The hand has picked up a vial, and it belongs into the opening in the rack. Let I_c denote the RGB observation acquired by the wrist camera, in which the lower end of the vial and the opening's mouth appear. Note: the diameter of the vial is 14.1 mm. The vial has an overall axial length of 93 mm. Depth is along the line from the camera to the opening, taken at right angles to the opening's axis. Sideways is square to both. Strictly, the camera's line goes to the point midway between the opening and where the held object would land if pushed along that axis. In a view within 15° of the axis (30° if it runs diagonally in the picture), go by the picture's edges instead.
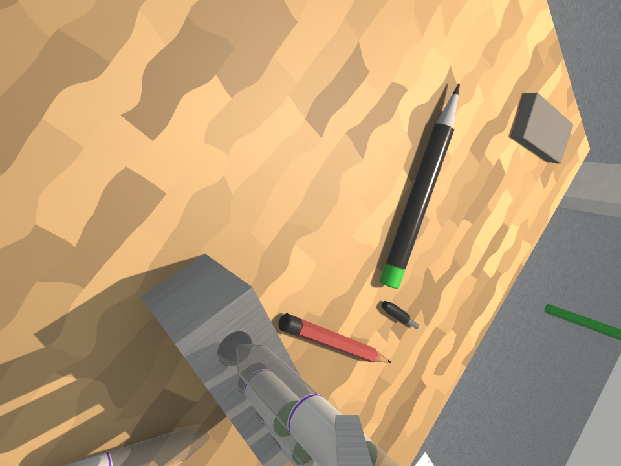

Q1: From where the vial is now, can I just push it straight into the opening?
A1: Not yet. Move the vial 2 mm left and 1 mm toward the camera. Then guide it straight in.
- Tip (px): (239, 347)
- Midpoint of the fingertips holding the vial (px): (346, 448)
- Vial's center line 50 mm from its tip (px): (313, 421)
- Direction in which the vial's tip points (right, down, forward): [-0.58, -0.22, 0.79]
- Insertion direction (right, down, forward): [-0.58, -0.22, 0.79]

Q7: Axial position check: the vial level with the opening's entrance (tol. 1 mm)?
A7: Yes
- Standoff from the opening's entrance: 0 mm
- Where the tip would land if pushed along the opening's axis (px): (239, 347)
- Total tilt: 0°
